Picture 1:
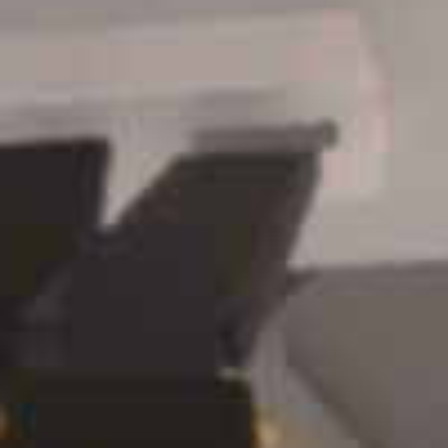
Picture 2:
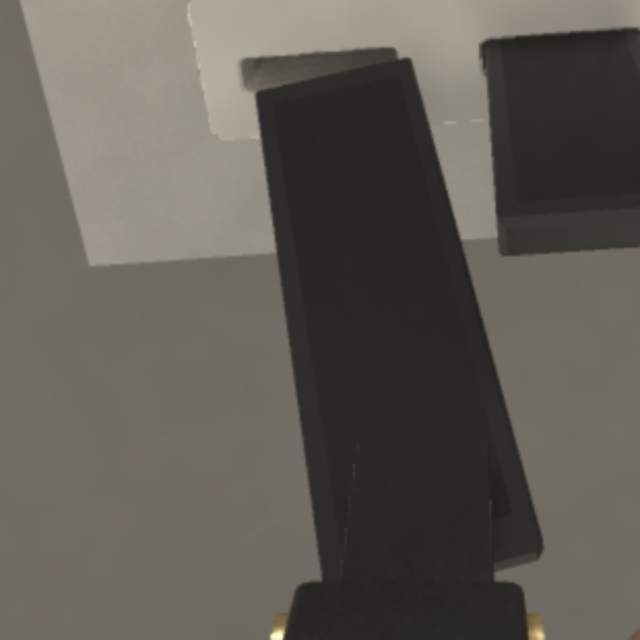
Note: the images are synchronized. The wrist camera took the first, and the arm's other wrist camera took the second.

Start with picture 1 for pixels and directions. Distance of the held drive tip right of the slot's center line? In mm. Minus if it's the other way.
-4

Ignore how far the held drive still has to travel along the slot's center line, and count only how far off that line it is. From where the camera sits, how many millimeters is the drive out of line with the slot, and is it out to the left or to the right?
4 mm, to the left

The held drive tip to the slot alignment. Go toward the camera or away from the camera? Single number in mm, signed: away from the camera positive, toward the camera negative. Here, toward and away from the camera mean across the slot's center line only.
0

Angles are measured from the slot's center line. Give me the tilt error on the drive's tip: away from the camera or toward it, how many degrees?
Away from the camera, 26°

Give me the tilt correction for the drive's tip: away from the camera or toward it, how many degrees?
Toward the camera, 26°

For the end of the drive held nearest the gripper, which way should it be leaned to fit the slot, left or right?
right

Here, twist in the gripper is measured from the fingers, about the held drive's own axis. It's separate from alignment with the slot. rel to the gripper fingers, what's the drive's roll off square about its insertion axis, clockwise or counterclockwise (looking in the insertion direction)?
counterclockwise

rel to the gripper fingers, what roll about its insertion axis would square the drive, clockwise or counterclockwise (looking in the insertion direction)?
clockwise

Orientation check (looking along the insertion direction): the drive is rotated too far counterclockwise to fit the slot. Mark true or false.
True
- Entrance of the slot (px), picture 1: (263, 141)
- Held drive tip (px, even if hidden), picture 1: (248, 166)
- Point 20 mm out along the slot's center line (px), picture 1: (271, 210)
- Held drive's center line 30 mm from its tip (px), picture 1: (219, 208)
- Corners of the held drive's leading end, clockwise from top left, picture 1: (180, 158), (315, 153), (317, 174), (182, 178)
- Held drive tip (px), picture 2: (334, 80)
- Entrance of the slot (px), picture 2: (319, 71)
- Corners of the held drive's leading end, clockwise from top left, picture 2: (259, 89), (405, 56), (407, 71), (264, 104)
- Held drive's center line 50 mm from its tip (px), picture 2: (383, 318)
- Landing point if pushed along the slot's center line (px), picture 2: (338, 67)
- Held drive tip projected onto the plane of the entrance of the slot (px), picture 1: (246, 145)
